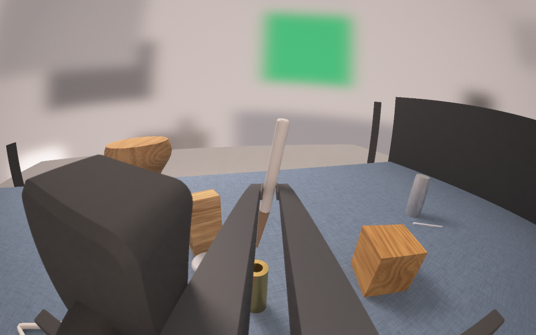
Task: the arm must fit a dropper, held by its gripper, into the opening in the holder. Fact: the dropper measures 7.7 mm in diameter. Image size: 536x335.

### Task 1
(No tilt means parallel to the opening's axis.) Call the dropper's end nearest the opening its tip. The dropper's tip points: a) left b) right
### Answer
a
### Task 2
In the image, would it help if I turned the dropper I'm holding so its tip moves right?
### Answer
Yes
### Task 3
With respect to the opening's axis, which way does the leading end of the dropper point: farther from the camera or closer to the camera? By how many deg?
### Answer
Farther, 7.6 degrees
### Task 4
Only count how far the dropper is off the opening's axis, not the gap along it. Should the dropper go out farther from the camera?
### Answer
No
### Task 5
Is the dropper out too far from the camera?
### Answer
Yes
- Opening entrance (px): [256, 267]
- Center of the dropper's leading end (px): [256, 247]
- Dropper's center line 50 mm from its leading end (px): [267, 195]
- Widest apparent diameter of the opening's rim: 13 px
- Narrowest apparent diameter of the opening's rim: 9 px
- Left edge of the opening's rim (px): [249, 267]
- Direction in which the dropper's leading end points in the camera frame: [-0.18, 0.90, 0.40]
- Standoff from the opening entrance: 1.29 cm
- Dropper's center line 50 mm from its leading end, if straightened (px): [257, 190]
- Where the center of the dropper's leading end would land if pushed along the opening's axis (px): [256, 258]
